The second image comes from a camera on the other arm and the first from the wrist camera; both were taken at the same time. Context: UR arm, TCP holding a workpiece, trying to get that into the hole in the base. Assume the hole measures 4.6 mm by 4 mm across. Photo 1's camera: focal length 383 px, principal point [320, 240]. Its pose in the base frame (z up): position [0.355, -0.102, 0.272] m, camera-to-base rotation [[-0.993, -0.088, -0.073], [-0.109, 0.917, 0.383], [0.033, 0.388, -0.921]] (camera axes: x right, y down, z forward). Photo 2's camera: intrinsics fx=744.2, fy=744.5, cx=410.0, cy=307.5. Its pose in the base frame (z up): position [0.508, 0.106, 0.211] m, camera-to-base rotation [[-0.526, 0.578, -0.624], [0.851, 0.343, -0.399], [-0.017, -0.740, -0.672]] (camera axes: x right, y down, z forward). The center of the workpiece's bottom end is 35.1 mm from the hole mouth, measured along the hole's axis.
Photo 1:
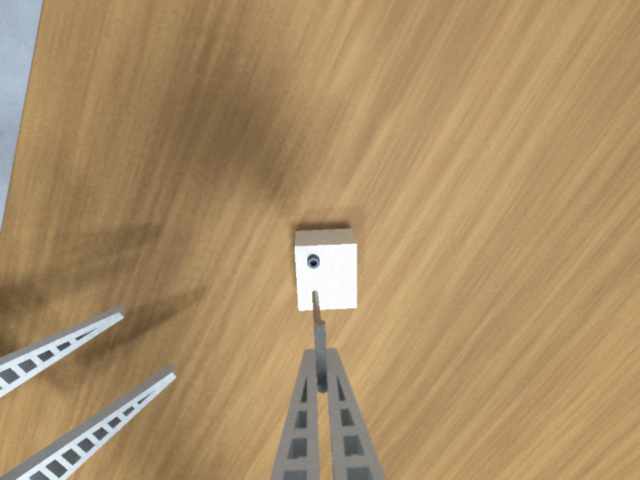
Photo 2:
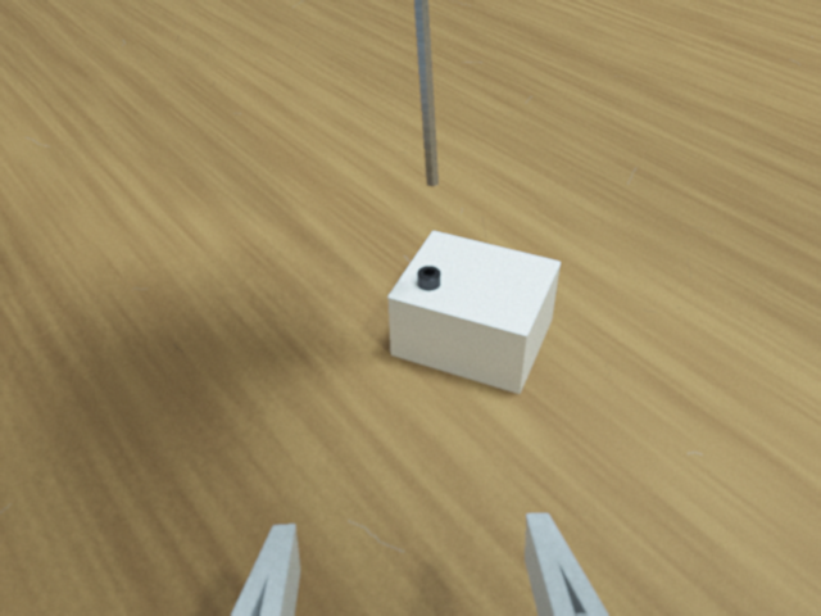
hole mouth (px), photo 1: [313, 263]
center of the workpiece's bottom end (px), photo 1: [315, 293]
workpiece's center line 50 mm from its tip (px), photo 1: [319, 344]
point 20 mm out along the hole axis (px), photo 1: [314, 278]
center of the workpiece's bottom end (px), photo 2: [432, 183]
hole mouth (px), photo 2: [429, 271]
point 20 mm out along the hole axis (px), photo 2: [429, 223]
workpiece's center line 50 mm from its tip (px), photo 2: [422, 18]
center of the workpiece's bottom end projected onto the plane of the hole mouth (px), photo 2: [432, 272]
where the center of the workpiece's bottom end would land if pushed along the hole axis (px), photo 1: [313, 265]
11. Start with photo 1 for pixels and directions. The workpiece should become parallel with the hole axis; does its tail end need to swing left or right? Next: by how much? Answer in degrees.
left, 1°
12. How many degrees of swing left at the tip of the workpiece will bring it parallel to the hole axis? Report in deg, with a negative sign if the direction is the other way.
-1
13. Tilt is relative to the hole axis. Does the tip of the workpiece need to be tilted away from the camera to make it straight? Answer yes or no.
no
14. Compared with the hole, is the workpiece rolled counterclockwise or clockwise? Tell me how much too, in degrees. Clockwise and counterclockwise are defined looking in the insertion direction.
Can't tell exactly from this view: probably between 14° clockwise and 20° counterclockwise. A closer look or another angle would help.
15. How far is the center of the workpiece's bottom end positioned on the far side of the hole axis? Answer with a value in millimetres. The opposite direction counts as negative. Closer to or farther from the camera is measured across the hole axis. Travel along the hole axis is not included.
1.1
